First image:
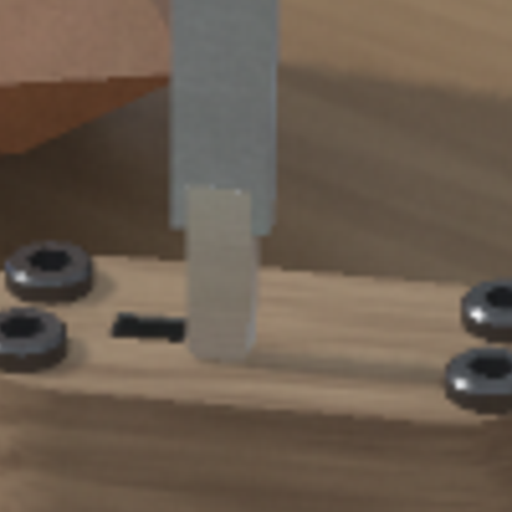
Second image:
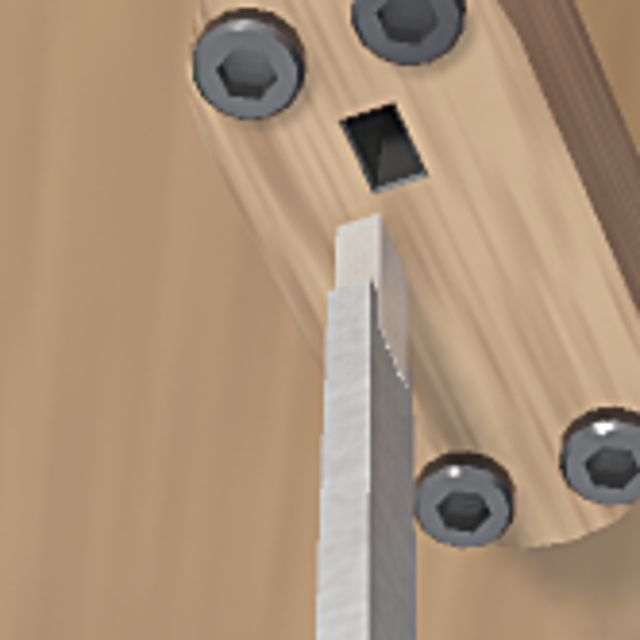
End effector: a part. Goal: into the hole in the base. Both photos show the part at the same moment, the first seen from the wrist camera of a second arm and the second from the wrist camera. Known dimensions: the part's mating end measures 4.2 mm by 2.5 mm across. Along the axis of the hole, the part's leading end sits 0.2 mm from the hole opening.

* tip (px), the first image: (221, 352)
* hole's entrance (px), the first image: (150, 327)
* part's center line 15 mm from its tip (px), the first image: (224, 141)
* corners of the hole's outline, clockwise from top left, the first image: (120, 314), (188, 319), (180, 340), (112, 335)
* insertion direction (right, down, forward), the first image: [-0.03, 0.87, 0.50]
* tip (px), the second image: (371, 243)
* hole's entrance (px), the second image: (384, 148)
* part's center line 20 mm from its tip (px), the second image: (369, 451)
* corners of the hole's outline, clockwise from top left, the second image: (343, 122), (392, 106), (424, 174), (376, 190)
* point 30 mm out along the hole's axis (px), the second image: (341, 485)
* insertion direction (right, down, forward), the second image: [0.06, -0.53, 0.85]
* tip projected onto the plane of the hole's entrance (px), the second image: (371, 241)
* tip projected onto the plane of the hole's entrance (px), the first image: (221, 355)
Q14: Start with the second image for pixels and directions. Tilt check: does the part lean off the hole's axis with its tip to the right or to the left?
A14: left
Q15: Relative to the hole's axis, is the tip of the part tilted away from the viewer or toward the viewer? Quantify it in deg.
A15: away, 2 degrees
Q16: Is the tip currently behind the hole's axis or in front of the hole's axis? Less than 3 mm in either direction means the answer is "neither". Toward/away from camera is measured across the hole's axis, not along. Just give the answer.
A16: behind
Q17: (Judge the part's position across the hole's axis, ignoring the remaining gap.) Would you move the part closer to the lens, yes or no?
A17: Yes
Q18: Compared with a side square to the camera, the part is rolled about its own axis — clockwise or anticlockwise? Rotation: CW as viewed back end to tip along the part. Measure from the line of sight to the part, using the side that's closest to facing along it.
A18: anticlockwise
